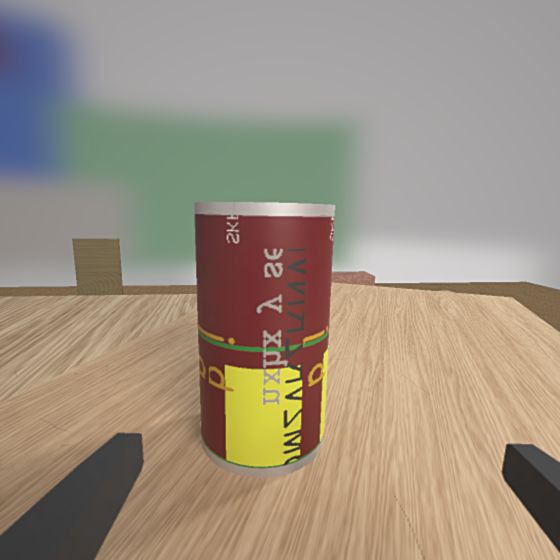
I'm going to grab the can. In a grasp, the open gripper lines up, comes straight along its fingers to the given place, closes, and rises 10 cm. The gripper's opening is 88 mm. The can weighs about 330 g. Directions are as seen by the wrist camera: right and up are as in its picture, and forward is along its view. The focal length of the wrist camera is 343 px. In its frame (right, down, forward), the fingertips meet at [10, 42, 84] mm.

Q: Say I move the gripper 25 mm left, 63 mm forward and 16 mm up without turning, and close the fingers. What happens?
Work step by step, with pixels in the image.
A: Open fingertips: [143, 338] and [348, 343]
Their height above the table: 64 mm
Way in: clear.
The fingers overlap it by 4 mm from their tips.
They meet a corner or a slope.
That's too steep for friction to hold.
Answer: It slips out as the fingers close.

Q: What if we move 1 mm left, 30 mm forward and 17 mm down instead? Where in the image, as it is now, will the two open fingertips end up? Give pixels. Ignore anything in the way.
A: [177, 453] and [441, 460]

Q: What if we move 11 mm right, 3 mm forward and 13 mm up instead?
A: [192, 391] and [542, 400]
